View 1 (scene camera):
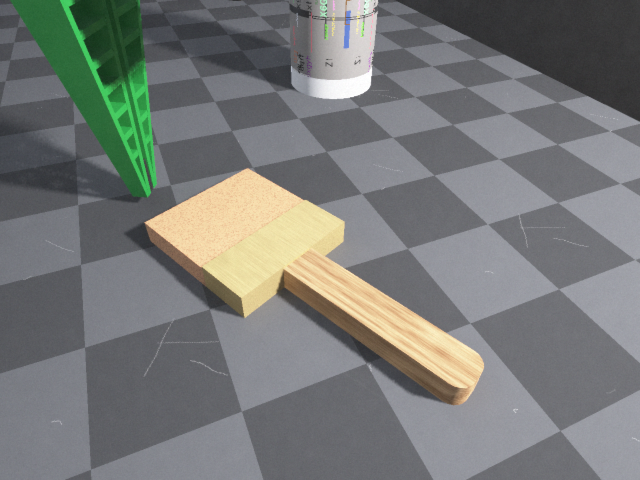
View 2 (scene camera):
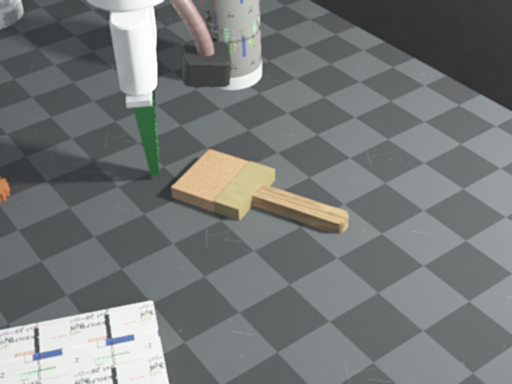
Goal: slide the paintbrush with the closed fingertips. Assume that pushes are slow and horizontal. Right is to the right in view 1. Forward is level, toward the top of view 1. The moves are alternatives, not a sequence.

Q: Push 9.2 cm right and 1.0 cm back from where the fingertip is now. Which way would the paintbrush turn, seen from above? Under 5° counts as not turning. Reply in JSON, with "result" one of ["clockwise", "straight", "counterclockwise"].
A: {"result": "clockwise"}

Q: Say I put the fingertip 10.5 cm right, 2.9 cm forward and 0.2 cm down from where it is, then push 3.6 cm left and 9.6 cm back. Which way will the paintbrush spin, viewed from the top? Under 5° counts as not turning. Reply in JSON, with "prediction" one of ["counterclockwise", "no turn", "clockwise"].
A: {"prediction": "counterclockwise"}

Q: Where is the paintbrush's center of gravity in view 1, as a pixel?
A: (281, 256)

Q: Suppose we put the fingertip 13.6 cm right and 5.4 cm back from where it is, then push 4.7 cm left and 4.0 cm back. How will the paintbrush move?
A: It slides, and turns clockwise by about 30° (seen from above).

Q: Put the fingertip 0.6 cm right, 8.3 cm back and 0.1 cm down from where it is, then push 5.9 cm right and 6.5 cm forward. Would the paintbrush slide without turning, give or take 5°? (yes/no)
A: no

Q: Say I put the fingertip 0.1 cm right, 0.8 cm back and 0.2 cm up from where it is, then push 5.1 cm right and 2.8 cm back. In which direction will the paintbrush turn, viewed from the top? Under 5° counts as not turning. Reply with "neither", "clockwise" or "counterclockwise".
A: neither

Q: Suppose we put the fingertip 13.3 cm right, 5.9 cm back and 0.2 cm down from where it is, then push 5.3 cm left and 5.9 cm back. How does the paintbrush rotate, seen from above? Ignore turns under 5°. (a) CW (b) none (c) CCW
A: a

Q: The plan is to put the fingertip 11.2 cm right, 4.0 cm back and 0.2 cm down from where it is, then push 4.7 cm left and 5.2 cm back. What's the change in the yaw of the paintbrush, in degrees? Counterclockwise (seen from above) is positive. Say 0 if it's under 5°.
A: -38

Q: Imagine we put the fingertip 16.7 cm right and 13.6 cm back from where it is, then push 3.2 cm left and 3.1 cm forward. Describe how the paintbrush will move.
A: It slides along with almost no turn.

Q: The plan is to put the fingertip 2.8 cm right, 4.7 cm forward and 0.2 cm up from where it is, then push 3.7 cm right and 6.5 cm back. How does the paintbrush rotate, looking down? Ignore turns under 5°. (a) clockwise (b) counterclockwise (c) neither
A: c
